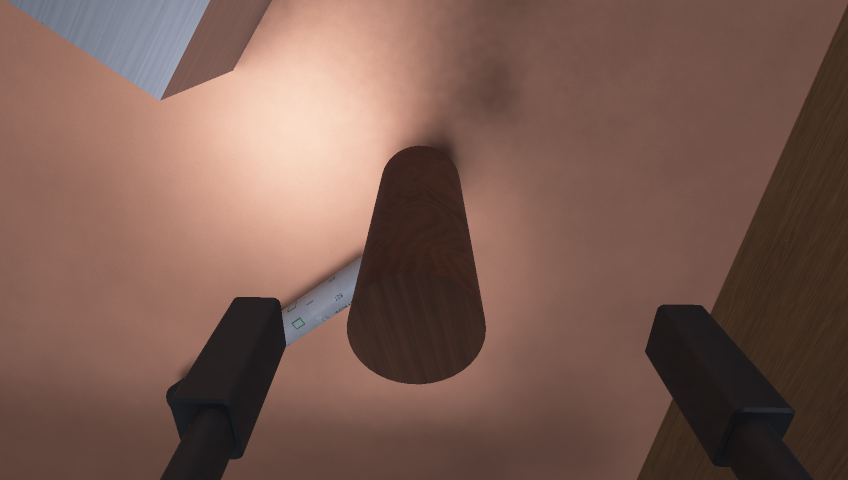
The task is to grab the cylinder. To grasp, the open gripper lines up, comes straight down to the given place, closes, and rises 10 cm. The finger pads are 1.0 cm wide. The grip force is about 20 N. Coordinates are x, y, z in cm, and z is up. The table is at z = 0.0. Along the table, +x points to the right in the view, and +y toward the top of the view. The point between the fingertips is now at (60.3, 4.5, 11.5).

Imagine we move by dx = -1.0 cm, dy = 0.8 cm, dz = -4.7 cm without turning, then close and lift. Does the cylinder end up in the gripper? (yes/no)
no

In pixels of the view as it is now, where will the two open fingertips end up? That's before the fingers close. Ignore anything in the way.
(288, 200) and (555, 204)

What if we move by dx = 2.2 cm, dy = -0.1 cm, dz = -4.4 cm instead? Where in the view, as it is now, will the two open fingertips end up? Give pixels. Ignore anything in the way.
(400, 235) and (664, 240)

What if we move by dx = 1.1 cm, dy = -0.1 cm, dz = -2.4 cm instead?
(354, 268) and (655, 273)

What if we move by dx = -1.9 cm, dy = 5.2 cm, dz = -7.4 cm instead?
(263, 29) and (521, 34)

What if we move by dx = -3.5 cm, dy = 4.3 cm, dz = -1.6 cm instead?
(101, 95) and (489, 103)

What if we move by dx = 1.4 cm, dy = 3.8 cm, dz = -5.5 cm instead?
(369, 89) and (649, 95)
